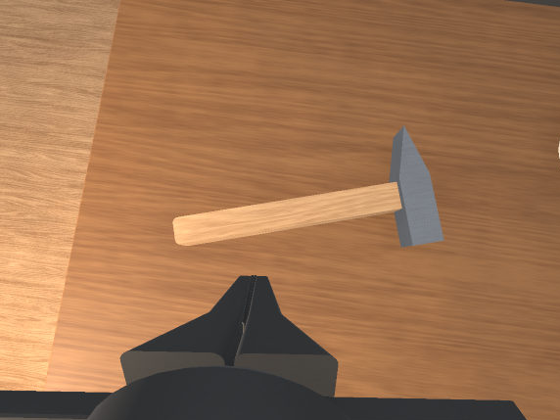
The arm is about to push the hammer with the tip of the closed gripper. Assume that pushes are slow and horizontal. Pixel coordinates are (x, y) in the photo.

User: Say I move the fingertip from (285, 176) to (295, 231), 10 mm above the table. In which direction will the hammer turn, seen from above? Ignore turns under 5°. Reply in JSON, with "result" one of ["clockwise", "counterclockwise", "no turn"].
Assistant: {"result": "counterclockwise"}
